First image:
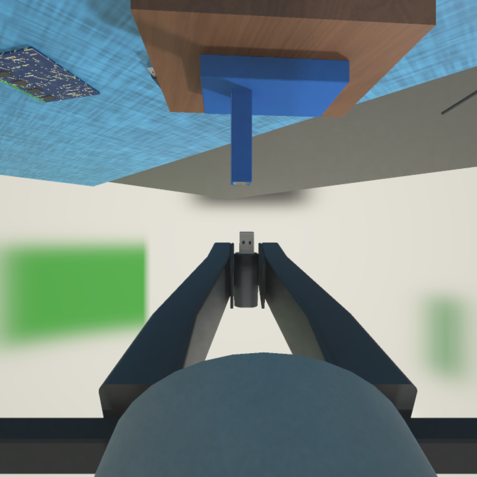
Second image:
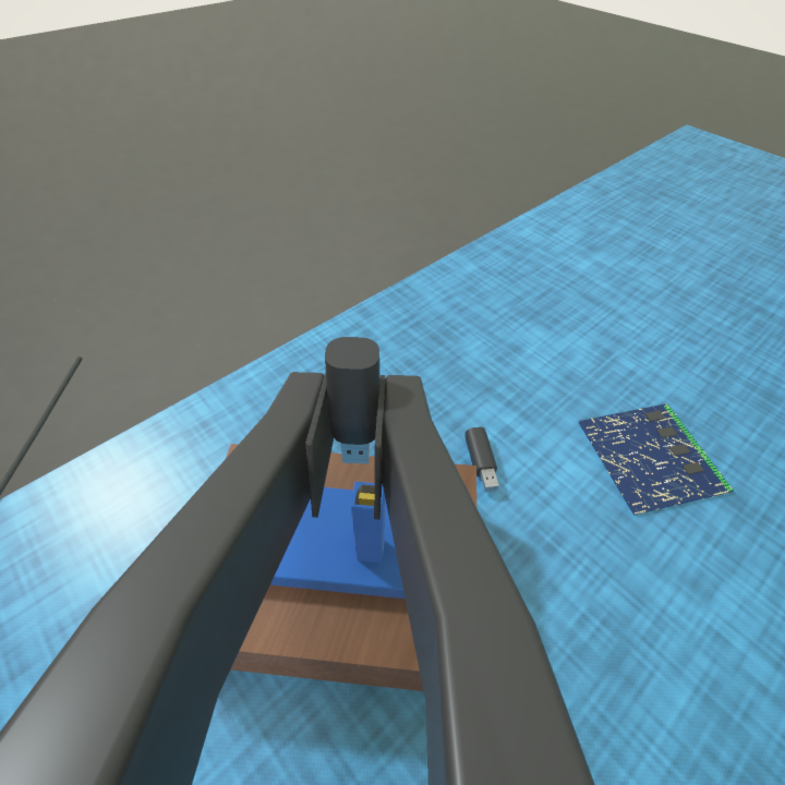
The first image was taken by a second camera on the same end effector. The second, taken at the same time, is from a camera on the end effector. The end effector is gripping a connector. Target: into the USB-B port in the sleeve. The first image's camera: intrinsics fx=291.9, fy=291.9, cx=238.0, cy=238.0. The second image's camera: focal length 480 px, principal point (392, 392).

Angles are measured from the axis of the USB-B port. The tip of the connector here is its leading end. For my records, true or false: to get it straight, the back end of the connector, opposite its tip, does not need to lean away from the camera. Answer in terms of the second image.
True
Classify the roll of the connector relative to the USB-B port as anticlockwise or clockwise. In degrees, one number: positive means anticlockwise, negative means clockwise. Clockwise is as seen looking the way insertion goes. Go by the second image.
4
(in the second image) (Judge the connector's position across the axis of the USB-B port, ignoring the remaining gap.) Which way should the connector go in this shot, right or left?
It should go right.
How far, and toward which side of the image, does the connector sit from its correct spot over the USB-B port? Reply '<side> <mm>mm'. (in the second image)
left 3.0mm
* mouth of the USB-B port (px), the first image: (241, 183)
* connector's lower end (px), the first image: (246, 231)
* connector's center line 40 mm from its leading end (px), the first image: (245, 302)
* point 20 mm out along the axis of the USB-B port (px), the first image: (241, 219)
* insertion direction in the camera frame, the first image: [0.00, -1.00, 0.00]
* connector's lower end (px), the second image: (356, 454)
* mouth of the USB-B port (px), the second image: (368, 495)
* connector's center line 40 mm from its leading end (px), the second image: (352, 356)
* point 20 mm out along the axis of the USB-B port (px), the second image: (366, 465)
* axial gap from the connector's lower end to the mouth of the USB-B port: 26.7 mm
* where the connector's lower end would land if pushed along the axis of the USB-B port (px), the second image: (359, 495)
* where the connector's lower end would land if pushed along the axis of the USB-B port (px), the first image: (246, 183)
